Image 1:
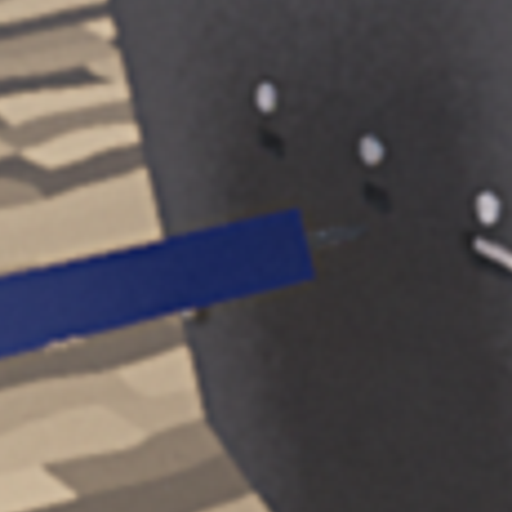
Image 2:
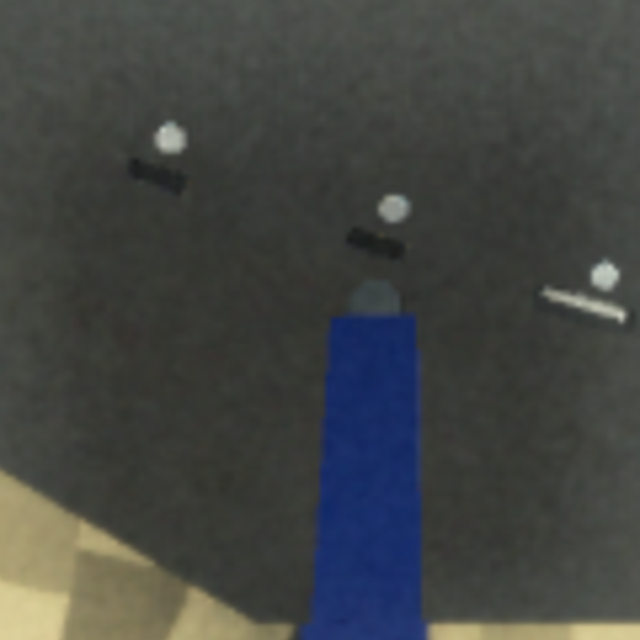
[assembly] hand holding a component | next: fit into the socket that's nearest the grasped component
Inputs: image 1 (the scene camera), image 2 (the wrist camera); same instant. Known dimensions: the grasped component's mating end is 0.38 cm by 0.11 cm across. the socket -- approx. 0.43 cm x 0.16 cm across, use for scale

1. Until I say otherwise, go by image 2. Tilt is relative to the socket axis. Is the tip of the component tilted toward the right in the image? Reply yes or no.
no
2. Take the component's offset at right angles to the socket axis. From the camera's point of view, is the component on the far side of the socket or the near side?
The far side
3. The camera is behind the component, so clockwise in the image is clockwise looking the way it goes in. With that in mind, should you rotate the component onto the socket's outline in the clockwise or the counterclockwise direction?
Rotate it in the clockwise direction.
